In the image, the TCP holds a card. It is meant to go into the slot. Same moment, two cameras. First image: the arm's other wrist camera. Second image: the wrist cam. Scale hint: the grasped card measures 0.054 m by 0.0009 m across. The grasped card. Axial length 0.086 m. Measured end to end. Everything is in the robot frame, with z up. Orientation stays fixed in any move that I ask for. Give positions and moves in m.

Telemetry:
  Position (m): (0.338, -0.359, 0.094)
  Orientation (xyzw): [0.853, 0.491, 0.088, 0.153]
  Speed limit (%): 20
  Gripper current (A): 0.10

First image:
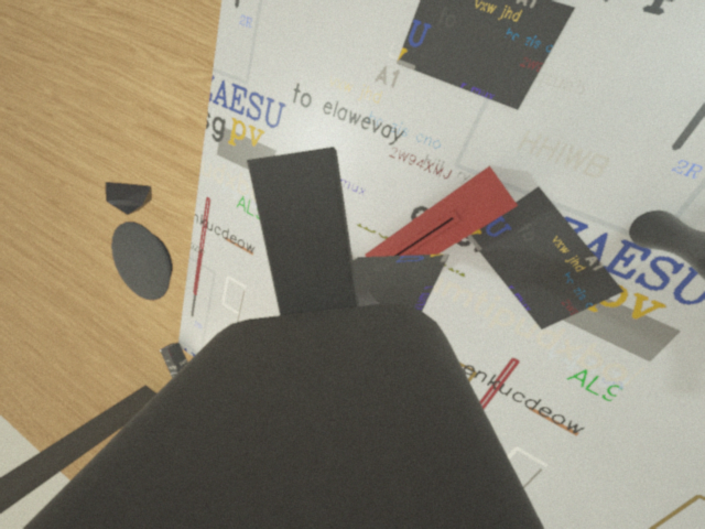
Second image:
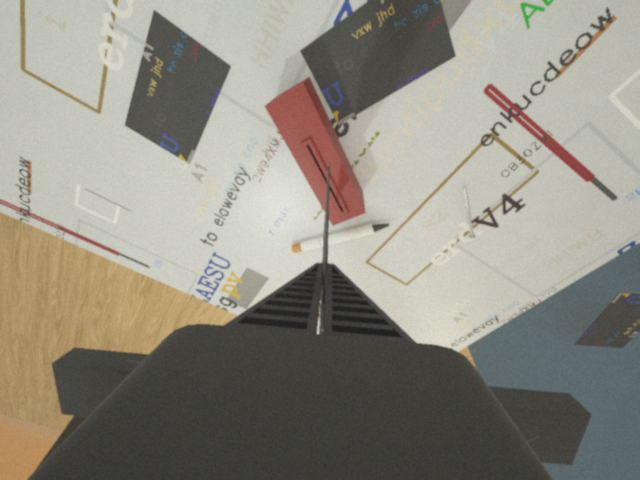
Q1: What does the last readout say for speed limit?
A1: 20%
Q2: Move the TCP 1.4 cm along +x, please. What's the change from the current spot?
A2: (0.014, 0.000, 0.000)
